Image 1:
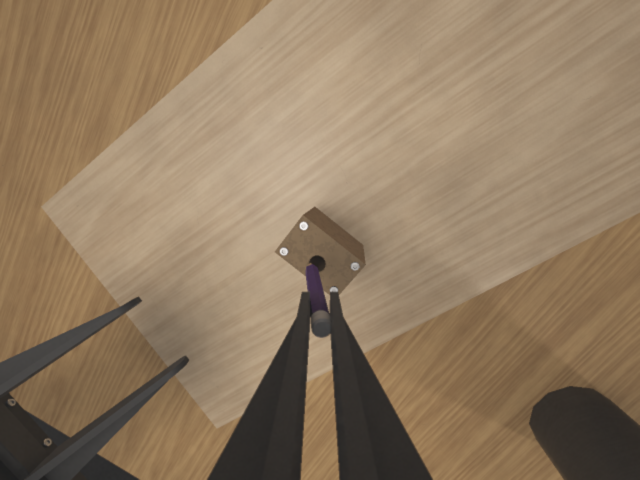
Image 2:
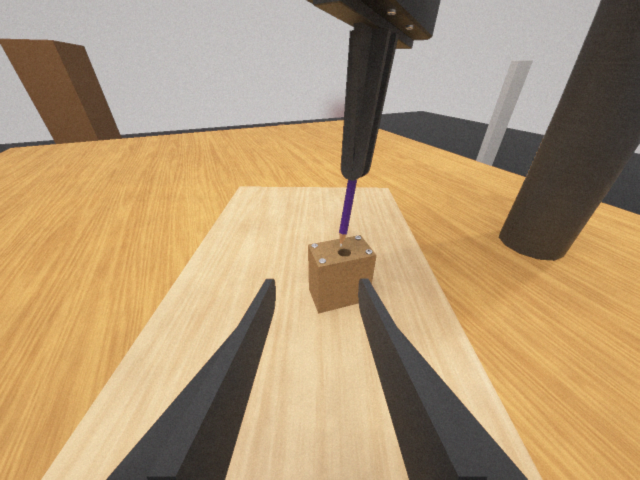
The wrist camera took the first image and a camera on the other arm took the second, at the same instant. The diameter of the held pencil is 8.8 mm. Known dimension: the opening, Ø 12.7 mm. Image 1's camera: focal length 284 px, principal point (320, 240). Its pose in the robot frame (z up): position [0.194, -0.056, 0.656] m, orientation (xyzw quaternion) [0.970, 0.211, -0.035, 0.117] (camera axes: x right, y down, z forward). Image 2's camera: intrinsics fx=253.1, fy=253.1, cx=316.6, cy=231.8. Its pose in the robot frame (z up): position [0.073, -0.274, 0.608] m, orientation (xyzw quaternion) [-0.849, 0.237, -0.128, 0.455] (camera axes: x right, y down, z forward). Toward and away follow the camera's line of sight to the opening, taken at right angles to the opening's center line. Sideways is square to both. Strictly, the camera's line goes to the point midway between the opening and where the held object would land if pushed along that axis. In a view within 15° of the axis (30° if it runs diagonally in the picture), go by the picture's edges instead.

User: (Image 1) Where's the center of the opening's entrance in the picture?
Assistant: (317, 264)
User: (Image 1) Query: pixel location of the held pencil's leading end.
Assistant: (310, 263)
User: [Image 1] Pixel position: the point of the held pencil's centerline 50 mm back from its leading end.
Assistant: (315, 291)
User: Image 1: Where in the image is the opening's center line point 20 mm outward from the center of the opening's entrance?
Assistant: (313, 272)
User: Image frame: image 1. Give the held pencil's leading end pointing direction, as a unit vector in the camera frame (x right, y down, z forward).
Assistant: [-0.09, -0.22, 0.97]
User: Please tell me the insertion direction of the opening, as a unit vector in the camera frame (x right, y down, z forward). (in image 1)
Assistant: [0.12, -0.21, 0.97]
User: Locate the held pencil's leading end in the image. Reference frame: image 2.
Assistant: (340, 246)
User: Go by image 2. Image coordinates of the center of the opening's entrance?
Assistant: (344, 252)
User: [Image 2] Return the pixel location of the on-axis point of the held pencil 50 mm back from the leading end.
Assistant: (349, 195)
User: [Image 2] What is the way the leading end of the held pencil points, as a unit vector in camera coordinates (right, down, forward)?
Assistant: [-0.12, 0.91, 0.40]
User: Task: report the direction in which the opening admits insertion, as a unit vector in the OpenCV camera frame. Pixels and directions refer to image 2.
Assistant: [0.00, 0.83, 0.55]
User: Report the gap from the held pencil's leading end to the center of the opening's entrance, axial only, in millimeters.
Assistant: 8 mm
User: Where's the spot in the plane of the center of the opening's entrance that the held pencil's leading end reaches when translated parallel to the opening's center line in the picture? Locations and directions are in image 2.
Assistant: (340, 253)
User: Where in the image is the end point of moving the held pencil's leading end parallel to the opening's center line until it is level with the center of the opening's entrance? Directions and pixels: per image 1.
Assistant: (311, 260)
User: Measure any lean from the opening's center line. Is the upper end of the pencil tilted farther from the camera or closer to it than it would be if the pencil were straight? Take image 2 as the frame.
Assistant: farther
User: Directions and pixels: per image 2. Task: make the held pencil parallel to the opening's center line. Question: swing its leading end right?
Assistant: yes
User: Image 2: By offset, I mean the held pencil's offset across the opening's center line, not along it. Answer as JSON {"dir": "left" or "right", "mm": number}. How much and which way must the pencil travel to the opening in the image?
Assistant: {"dir": "right", "mm": 4}
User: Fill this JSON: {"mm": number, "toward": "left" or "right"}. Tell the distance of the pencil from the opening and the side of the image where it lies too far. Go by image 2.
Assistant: {"mm": 4, "toward": "left"}
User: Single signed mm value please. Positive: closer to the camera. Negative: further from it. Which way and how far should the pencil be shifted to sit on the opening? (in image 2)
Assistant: -2
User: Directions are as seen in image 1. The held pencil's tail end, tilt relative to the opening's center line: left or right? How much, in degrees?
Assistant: right, 11 deg
